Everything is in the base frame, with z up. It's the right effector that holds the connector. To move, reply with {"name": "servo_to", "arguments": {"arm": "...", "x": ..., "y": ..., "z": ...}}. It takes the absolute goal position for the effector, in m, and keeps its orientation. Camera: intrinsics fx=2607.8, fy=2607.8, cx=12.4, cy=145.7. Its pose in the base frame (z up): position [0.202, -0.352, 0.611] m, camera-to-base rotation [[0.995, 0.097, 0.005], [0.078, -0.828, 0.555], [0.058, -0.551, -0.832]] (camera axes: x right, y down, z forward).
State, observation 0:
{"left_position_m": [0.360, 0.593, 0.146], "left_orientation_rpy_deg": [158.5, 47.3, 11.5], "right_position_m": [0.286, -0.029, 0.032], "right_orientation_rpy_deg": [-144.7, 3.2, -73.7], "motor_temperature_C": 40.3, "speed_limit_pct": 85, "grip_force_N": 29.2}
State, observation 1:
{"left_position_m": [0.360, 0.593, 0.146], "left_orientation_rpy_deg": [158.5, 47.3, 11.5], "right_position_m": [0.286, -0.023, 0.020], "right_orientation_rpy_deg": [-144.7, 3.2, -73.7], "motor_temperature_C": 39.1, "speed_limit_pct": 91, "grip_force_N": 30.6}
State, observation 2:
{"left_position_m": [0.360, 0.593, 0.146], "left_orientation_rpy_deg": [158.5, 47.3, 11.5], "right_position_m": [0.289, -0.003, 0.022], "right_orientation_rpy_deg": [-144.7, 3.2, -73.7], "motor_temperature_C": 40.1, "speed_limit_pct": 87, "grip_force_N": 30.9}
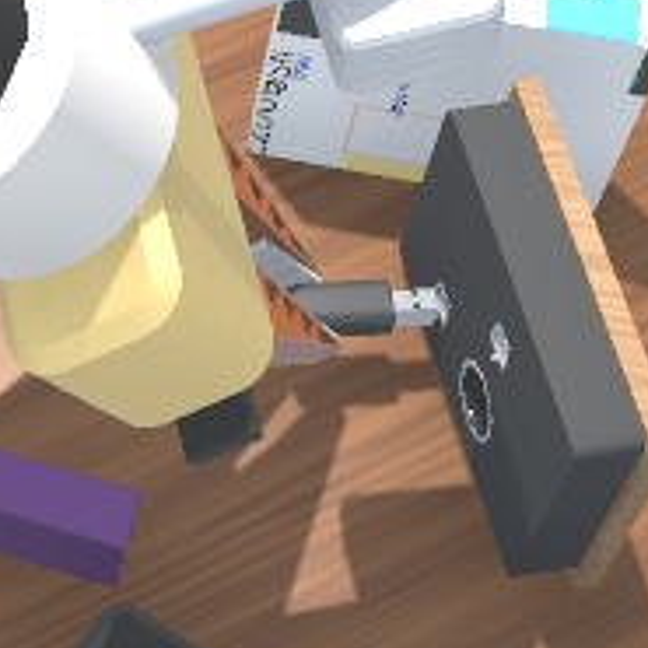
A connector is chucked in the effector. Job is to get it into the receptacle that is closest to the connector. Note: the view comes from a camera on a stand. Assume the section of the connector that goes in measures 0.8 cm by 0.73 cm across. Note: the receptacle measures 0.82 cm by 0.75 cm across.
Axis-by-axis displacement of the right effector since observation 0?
[0.003, 0.026, -0.010]
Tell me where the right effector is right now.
[0.289, -0.003, 0.022]
